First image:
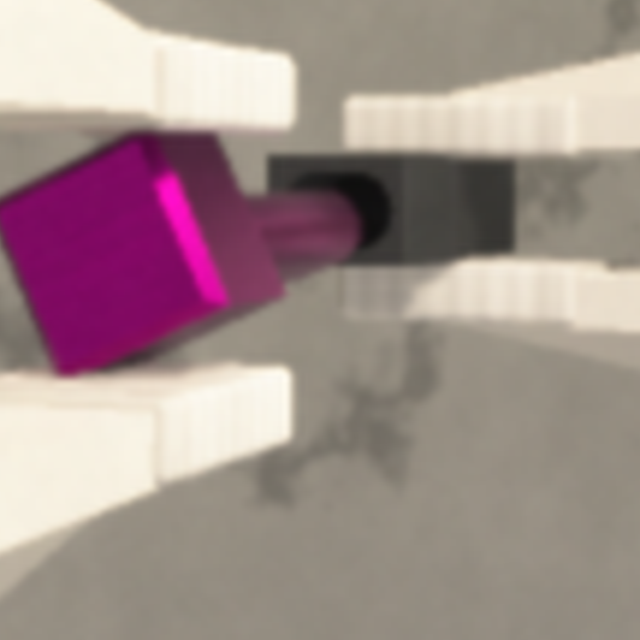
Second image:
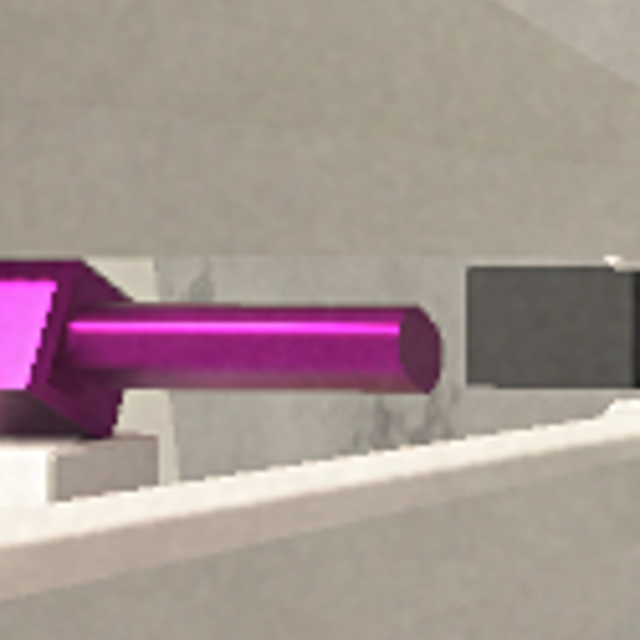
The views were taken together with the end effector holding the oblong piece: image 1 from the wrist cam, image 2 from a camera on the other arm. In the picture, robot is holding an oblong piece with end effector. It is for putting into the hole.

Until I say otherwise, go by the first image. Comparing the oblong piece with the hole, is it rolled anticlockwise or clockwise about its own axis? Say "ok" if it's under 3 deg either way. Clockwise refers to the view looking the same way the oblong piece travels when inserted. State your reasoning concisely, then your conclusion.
Across its tip, its midline runs from (291, 202) to (321, 271)
Matched to the hole, that would run from (306, 198) to (306, 274)
So it's rolled about 24° anticlockwise
=> anticlockwise

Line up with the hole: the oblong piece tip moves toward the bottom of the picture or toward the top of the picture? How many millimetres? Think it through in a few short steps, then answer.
Tip at (306, 236), hole at (336, 210)
Gap along the axis ≈ 6.5 mm
Pushed straight in, it lands at (330, 234)
Its miss has a component of 23.6 px toward the bottom of the picture
Scale that way ≈ 11.87 px/mm
Offset = 23.6 / 11.87 = 2.0 mm
=> up, 2.0 mm

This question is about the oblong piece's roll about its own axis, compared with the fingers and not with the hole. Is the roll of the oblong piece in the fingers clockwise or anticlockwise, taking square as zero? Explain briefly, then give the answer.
Across its tip, its midline runs from (291, 202) to (321, 271)
Square in the fingers, that would run from (306, 198) to (306, 274)
So it's rolled about 25° anticlockwise
=> anticlockwise
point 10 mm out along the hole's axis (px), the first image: (298, 212)
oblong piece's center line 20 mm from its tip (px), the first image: (221, 244)
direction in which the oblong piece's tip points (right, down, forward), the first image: [0.33, 0.01, 0.94]
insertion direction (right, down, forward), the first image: [0.33, 0.01, 0.94]
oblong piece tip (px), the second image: (421, 349)
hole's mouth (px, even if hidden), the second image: (493, 325)
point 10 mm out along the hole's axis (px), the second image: (378, 324)
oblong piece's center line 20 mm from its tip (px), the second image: (197, 347)
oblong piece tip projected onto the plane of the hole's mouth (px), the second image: (495, 350)

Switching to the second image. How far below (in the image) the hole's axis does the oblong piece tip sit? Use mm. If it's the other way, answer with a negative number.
+2.0

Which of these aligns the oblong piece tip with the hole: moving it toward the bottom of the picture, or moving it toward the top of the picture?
up
